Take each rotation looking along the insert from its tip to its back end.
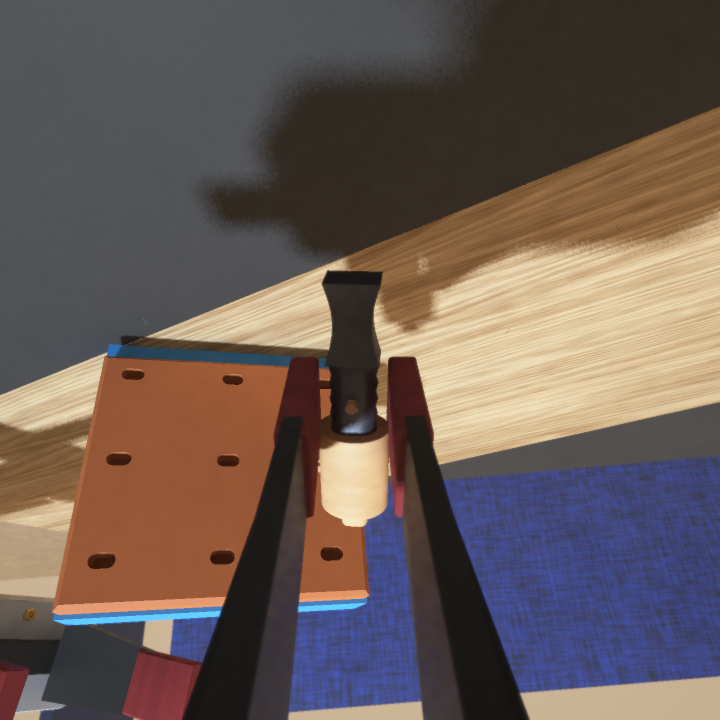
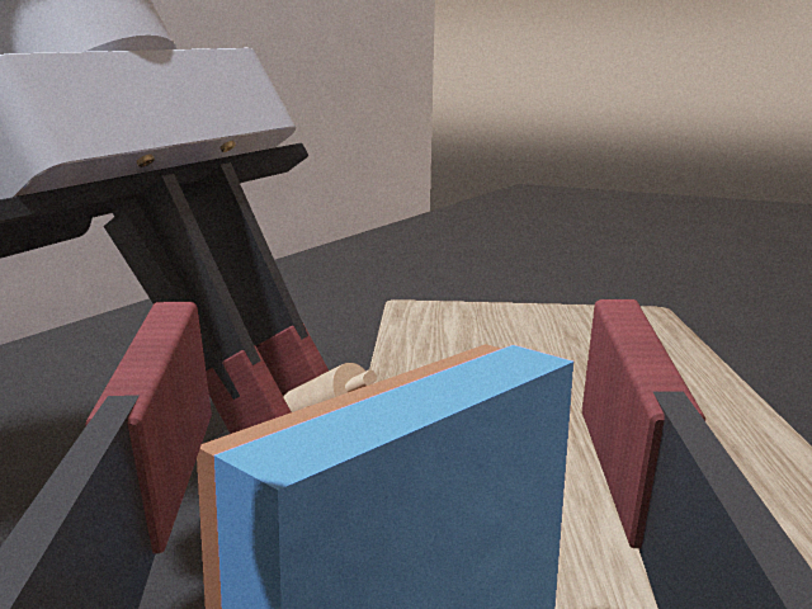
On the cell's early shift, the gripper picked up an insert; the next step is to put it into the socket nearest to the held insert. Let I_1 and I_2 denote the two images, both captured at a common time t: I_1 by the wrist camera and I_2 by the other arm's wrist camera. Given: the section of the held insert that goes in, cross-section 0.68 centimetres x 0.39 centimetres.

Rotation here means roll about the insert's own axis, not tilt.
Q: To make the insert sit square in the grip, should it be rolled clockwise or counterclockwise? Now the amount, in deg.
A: 6 degrees clockwise
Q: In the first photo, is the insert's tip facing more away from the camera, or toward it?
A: Away
